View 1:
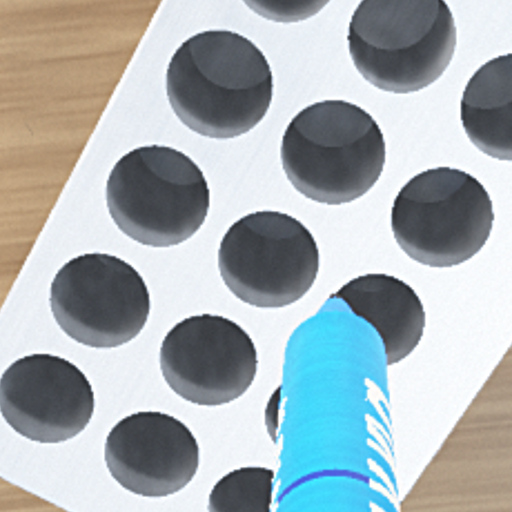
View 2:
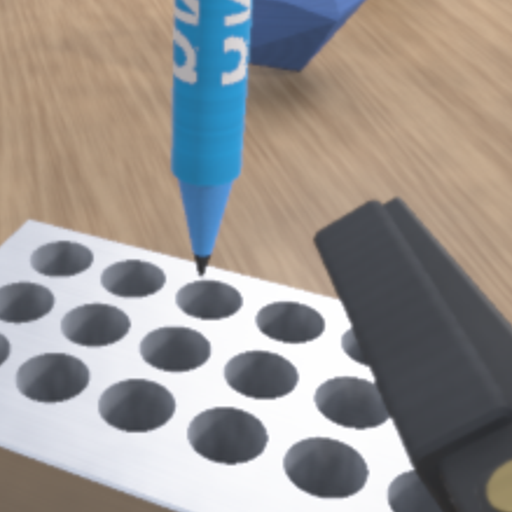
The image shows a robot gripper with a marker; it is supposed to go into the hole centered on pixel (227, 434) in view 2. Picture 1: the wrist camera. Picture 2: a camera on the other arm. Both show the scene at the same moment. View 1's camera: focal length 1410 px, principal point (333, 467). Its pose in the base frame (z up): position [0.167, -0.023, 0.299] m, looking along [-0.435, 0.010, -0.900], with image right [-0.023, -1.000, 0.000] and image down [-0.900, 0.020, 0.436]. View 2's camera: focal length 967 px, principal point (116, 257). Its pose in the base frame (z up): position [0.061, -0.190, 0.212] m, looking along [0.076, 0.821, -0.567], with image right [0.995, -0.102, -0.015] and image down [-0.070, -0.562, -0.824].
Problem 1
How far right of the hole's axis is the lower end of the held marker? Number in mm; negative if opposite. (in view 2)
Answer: -8
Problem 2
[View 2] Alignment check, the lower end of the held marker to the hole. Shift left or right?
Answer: right
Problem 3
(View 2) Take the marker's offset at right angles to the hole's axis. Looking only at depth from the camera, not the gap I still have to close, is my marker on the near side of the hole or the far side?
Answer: It's on the far side.
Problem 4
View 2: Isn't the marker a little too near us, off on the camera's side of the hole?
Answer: No
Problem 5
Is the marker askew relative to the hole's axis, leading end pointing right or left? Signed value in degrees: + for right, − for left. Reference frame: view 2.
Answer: 0
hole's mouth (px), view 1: (442, 218)
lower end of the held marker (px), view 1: (334, 296)
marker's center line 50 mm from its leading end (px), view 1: (334, 428)
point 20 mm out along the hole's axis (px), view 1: (450, 252)
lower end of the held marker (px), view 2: (201, 275)
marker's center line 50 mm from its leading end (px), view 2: (210, 60)
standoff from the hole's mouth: 30 mm
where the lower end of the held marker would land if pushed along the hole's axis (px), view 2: (196, 379)
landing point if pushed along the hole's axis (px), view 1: (334, 240)
